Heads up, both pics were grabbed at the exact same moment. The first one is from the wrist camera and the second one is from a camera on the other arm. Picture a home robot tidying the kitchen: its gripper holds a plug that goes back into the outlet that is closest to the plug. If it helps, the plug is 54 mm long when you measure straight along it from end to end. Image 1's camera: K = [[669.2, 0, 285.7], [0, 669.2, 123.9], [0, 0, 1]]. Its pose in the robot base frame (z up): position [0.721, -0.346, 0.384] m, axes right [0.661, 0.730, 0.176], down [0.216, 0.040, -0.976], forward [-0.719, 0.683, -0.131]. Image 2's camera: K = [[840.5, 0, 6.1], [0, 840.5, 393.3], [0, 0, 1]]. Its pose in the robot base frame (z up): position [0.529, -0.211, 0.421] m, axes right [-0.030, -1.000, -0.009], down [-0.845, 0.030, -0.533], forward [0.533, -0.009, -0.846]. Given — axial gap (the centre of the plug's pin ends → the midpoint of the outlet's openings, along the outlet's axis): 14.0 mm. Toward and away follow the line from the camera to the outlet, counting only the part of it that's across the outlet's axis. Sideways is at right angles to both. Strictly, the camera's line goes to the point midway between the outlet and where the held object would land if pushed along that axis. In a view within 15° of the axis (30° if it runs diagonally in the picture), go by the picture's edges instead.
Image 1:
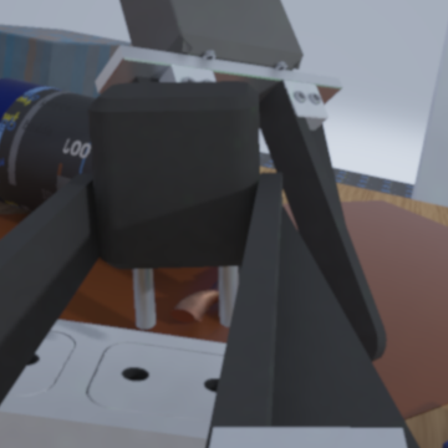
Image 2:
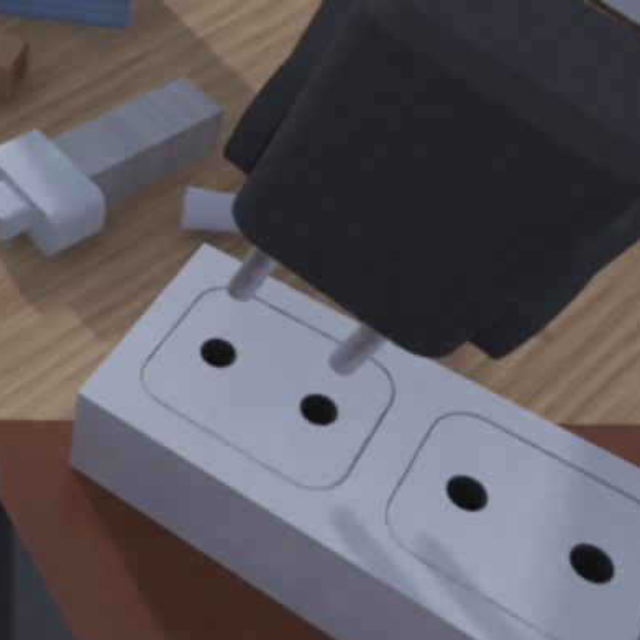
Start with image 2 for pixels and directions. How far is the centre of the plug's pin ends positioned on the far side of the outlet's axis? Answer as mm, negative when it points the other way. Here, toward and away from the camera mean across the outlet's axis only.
0.4

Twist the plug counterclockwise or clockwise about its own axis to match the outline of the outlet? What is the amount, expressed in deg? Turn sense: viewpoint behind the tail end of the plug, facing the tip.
0°

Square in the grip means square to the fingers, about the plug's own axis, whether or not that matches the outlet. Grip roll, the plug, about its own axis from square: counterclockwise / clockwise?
Counterclockwise

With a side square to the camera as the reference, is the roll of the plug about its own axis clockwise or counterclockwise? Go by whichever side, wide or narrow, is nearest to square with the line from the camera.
Counterclockwise

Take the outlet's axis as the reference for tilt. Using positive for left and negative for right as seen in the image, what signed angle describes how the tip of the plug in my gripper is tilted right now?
12°

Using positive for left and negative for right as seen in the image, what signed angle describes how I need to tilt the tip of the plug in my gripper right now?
-12°

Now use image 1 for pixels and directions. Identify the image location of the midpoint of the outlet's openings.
(176, 379)

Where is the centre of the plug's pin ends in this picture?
(188, 324)

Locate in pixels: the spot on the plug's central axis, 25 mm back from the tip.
(183, 221)

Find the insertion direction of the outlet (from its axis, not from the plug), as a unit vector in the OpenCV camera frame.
[-0.18, 0.98, 0.13]

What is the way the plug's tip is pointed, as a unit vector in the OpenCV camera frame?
[0.01, 0.97, 0.23]

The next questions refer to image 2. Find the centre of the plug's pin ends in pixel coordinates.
(288, 328)

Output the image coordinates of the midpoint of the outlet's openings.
(267, 380)

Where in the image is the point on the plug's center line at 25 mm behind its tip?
(380, 223)

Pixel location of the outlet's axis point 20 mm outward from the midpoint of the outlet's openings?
(301, 307)

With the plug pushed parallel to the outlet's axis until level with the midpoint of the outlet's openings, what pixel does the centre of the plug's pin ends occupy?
(265, 378)

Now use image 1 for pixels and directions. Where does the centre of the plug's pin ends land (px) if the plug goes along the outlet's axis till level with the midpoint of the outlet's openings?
(178, 380)

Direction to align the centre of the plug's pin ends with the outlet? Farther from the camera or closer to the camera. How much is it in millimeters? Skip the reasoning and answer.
0.3 mm farther

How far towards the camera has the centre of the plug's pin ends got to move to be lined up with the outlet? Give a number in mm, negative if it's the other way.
-0.3
